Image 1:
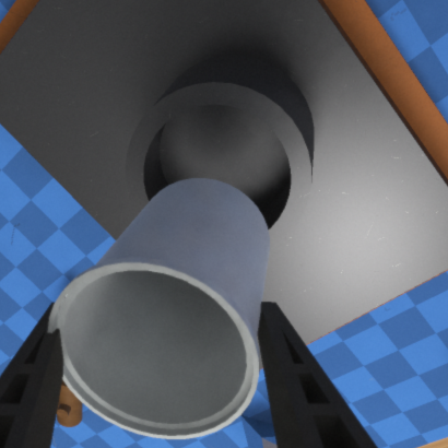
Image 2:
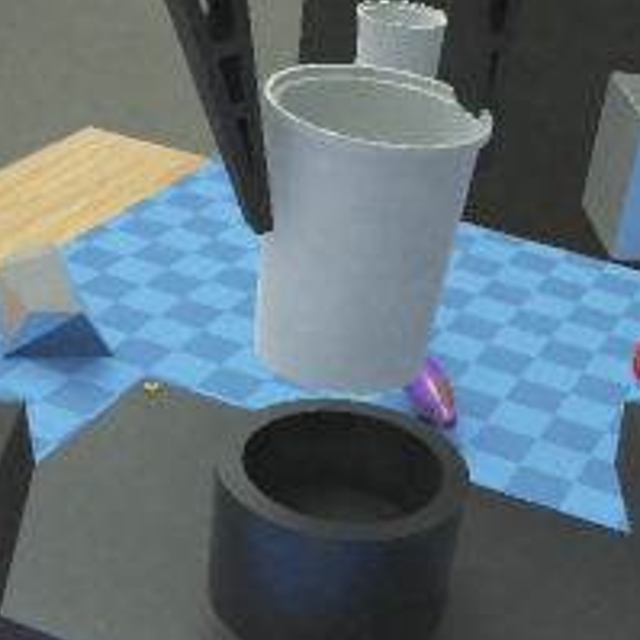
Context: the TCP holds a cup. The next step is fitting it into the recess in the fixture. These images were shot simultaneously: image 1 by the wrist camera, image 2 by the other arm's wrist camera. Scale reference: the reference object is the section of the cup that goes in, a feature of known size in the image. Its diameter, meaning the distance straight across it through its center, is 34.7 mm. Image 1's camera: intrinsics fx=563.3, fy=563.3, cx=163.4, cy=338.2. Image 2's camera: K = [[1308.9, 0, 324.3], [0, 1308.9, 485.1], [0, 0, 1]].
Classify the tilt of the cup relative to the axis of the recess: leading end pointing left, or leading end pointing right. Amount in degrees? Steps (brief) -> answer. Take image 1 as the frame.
Leading end at (202, 243)
50 mm back along its center line: (150, 357)
If it were straight, that would be at (157, 364)
The difference has a component of 8.9 px left
At about 5.21 px/mm, that's 8.9 / 5.21 = 1.7 mm
Its back end leans asin(1.7 / 50) = 2° that way, so its leading end points right
Answer: Right, 2 deg
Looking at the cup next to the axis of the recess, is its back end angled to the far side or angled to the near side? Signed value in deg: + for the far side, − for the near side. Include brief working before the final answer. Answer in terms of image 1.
Leading end at (202, 243)
50 mm back along its center line: (150, 357)
If it were straight, that would be at (157, 364)
The difference has a component of 4.4 px to the near side
At about 3.85 px/mm, that's 4.4 / 3.85 = 1.1 mm
Its back end leans asin(1.1 / 50) = 1° that way, so its leading end points to the far side
Answer: -1
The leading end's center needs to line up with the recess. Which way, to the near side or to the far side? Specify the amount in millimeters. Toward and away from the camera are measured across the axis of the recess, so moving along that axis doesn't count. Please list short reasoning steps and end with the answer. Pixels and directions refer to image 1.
Image 1: leading end at (202, 243), recess at (215, 182)
Image 2: leading end at (338, 349), recess at (343, 463)
Let g be the gap along the axis, d the offset away from image 1's camera, and s the offset to the right in image 1
s ≈ 2.9 mm
In image 1 it looks 15.3 mm out along the axis: 0.4 g + 0.92 d - 0.02 s = 15.3
In image 2 it looks 22.8 mm out along the axis: 0.84 g + 0.54 d - 0.09 s = 22.8
Solving: g = 23.2 mm, d = 6.6 mm
Answer: Near side, 6.6 mm
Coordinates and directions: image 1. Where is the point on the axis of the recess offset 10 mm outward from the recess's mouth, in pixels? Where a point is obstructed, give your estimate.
(209, 196)
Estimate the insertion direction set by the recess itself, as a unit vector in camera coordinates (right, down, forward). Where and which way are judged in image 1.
[0.23, -0.60, 0.77]
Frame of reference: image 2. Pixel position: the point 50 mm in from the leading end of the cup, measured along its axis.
(378, 108)
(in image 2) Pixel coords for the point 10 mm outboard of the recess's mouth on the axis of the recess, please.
(348, 422)
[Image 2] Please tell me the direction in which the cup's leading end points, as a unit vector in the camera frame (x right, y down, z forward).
[-0.14, 0.81, 0.57]
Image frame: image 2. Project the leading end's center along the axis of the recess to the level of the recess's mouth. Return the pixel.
(327, 445)
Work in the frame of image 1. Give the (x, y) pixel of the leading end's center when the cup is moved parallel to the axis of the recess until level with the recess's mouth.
(216, 205)
